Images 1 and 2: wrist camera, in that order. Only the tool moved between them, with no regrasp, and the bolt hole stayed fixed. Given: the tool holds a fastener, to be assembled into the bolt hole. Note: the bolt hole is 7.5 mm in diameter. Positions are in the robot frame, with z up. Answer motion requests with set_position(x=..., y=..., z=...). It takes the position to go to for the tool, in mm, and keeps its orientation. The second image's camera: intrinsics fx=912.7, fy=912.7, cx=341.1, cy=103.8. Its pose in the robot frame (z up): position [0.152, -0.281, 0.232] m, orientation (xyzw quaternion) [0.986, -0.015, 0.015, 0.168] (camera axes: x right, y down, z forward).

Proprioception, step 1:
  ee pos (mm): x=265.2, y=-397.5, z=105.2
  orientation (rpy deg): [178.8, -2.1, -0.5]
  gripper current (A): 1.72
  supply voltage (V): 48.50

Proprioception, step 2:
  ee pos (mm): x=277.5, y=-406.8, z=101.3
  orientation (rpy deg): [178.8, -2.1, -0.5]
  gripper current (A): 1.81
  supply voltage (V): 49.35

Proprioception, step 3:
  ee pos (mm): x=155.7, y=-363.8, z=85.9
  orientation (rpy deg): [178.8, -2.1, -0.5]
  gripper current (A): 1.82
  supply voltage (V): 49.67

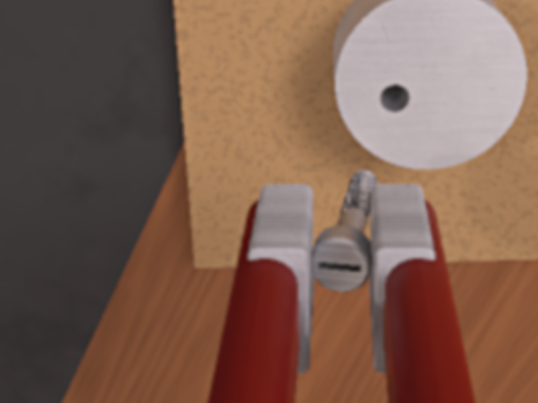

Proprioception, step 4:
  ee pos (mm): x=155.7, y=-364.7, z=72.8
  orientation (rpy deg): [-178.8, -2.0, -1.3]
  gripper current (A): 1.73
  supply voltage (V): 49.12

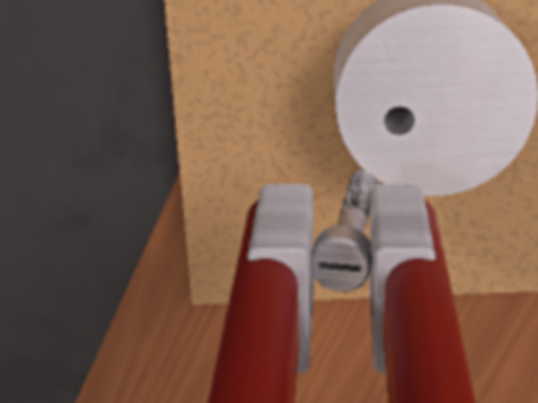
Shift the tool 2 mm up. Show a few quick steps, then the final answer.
Now at x=155.7, y=-364.7, z=72.8
Move by x=0.0, y=0.0, z=2.0
x: 155.7 + 0.0 = 155.7
y: -364.7 + 0.0 = -364.7
z: 72.8 + 2.0 = 74.8
Answer: set_position(x=155.7, y=-364.7, z=74.8)
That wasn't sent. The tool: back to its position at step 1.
set_position(x=265.2, y=-397.5, z=105.2)
